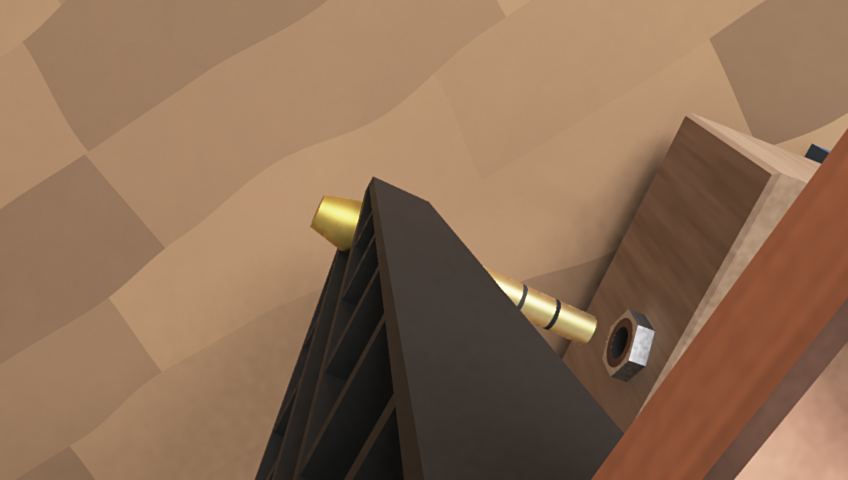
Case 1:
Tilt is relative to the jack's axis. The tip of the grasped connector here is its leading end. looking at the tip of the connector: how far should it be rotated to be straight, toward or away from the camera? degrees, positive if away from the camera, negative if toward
-2°
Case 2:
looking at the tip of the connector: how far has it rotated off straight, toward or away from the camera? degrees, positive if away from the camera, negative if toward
+2°
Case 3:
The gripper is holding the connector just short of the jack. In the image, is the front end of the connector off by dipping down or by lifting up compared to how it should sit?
down
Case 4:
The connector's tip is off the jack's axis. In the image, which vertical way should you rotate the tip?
Up
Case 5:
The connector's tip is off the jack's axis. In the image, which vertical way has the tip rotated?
Down
